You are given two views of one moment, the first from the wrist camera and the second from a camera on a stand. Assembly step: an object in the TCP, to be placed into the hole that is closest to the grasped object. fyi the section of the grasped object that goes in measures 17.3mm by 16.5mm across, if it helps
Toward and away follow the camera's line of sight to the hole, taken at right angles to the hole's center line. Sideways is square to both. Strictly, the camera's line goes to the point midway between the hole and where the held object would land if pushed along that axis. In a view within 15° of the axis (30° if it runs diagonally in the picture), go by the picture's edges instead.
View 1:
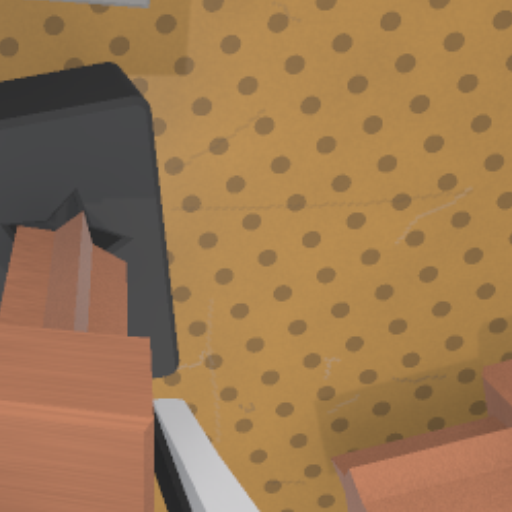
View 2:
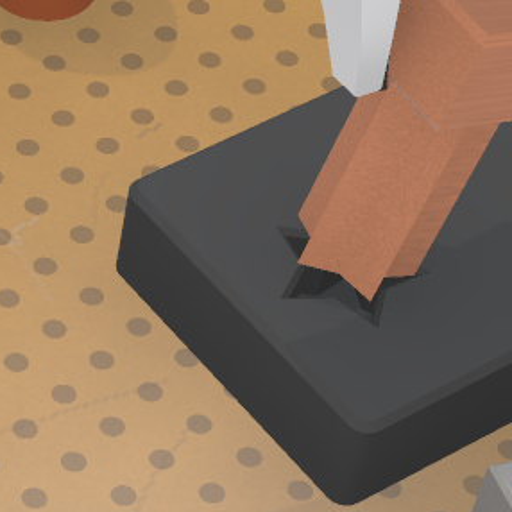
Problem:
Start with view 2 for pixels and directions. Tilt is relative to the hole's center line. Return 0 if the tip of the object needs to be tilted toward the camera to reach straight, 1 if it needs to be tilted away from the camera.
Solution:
1
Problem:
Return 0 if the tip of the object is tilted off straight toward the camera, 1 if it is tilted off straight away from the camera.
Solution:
0
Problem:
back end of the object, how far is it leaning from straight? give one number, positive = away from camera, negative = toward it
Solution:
+11°
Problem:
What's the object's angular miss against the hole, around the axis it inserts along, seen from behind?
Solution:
6 degrees clockwise
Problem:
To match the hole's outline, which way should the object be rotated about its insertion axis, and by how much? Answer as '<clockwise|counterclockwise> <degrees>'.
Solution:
counterclockwise 6
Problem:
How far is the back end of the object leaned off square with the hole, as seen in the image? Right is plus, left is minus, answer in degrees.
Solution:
11°
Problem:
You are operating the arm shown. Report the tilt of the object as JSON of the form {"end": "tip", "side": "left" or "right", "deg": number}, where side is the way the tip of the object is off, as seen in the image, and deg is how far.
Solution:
{"end": "tip", "side": "left", "deg": 11}
